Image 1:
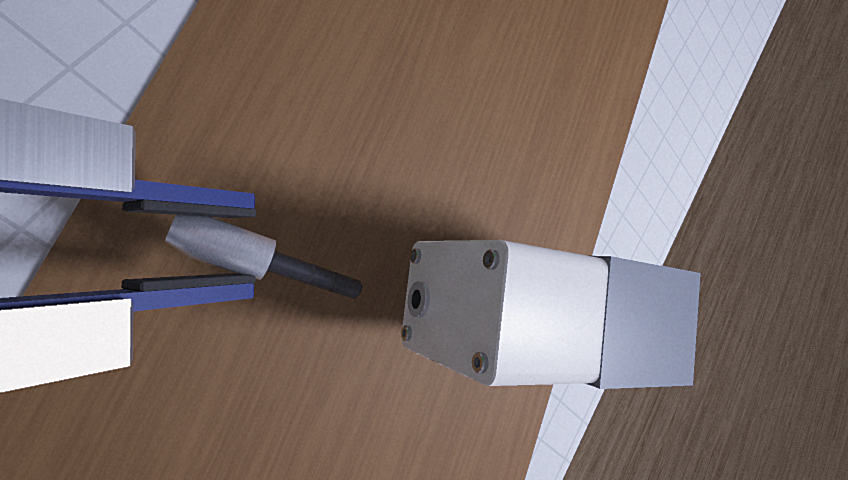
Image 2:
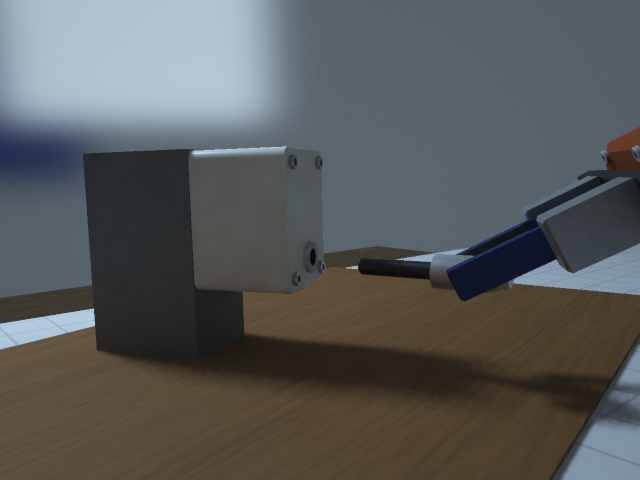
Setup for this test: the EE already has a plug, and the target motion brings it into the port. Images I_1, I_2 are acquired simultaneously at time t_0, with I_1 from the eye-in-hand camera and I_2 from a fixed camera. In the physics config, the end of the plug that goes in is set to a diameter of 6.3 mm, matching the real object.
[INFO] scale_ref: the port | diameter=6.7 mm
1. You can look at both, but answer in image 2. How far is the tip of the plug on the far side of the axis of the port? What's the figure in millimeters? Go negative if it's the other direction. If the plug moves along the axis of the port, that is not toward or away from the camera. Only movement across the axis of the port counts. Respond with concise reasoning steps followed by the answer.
Image 2: tip at (360, 265), port at (312, 257)
Image 1: tip at (359, 290), port at (416, 299)
Let g be the gap along the axis, d the offset away from image 2's camera, and s the offset downward in image 2
s ≈ 2.9 mm
In image 2 it looks 18.2 mm out along the axis: 0.94 g + 0.35 d = 18.2
In image 1 it looks -1.1 mm across the axis (down is positive): 0.97 d - 0.23 s = -1.1
Solving: g = 19.5 mm, d = -0.4 mm
Answer: -0.4

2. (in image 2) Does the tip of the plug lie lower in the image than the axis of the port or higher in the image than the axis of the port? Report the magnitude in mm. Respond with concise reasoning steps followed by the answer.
Tip at (360, 265), port at (312, 257)
Gap along the axis ≈ 19.7 mm
Pushed straight in, it lands at (312, 264)
Its miss has a component of 7.5 px toward the bottom of the picture
Scale that way ≈ 2.56 px/mm
Offset = 7.5 / 2.56 = 2.9 mm
Answer: lower, 2.9 mm

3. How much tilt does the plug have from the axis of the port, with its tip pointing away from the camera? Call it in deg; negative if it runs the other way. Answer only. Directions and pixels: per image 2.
+12

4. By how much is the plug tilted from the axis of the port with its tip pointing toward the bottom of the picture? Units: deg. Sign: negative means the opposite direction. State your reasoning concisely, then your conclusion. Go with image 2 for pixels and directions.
Tip at (360, 265)
30 mm back along its center line: (436, 271)
If it were straight, that would be at (440, 268)
The difference has a component of 2.8 px toward the bottom of the picture
At about 2.81 px/mm, that's 2.8 / 2.81 = 1.0 mm
Its rear end leans asin(1.0 / 30) = 2° that way, so its tip points toward the top of the picture
Answer: -2
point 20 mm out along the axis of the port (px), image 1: (360, 294)
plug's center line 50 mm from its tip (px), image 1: (194, 235)
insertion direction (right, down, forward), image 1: [0.87, 0.14, 0.48]
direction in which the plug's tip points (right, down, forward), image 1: [0.82, 0.35, 0.45]
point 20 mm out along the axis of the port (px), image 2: (362, 258)
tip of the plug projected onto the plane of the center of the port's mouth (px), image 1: (412, 295)
